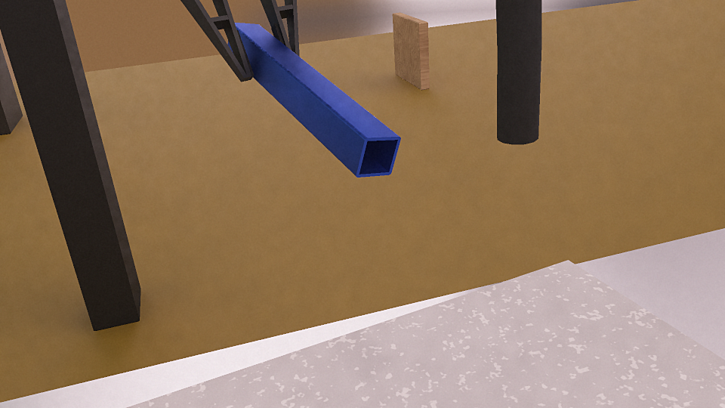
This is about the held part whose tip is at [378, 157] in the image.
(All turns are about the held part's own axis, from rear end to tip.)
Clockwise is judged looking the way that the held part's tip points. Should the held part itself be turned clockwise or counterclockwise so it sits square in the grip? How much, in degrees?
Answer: 12 degrees clockwise
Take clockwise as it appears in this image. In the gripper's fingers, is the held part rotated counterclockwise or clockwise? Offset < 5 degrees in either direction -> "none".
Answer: clockwise
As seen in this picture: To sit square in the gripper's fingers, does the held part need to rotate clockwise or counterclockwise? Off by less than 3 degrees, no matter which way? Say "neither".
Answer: counterclockwise
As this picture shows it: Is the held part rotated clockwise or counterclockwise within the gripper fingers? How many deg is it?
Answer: 12 degrees clockwise
